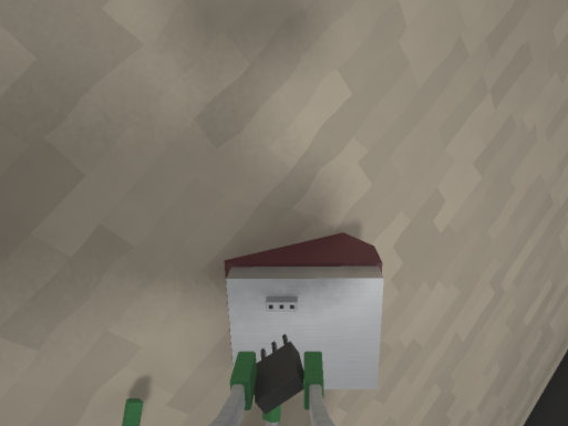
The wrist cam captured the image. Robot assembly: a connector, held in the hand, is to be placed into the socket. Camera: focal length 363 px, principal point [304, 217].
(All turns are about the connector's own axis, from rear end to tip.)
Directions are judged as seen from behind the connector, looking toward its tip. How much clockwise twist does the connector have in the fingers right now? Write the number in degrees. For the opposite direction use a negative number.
-31
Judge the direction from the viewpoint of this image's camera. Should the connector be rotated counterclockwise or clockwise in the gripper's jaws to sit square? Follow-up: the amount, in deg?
Clockwise, 31 deg
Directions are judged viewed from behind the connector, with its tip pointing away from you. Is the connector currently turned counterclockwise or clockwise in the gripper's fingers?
Counterclockwise
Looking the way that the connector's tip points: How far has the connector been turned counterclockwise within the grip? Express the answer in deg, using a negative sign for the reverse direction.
31
